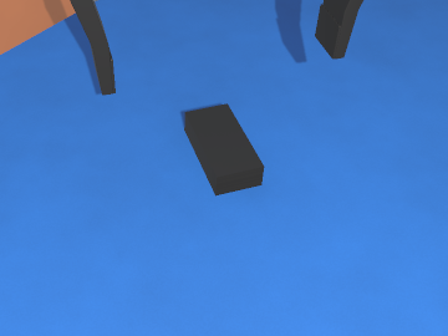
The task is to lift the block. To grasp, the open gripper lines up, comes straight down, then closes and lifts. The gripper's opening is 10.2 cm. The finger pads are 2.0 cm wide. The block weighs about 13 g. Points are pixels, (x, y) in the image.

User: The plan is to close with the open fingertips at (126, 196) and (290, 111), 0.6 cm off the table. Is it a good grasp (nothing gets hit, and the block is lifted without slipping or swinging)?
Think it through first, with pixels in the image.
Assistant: Way in: clear.
The fingers overlap it by 0.7 cm from their tips.
Width at the pads: 2.8 cm
Once gripped, the pads press on it head-on.
Weight: about 13 g
Center of mass: (221, 147), 0.1 cm horizontally from the middle of where it's gripped
The pads can hold that.
Answer: Yes
